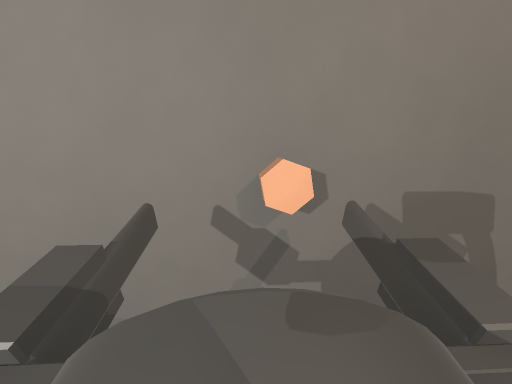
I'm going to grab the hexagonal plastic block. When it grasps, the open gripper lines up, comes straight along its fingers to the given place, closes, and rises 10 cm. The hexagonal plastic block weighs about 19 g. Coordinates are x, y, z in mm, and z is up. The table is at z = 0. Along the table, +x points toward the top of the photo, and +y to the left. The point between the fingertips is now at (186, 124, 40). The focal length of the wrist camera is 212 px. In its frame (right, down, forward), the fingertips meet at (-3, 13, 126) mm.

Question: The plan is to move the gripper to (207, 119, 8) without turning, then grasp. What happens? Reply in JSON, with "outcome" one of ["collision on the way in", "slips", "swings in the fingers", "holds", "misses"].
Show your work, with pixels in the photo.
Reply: Open fingertips: (180, 173) and (332, 172)
Their height above the table: 8 mm
Way in: clear.
The fingers overlap it by 17 mm from their tips.
Width at the pads: 33 mm
Once gripped, the pads press on it head-on.
Weight: about 19 g
Center of mass: (284, 184)
The pads can hold that.
Answer: {"outcome": "holds"}

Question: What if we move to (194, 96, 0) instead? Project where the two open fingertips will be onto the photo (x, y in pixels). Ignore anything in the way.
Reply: (214, 189) and (356, 187)
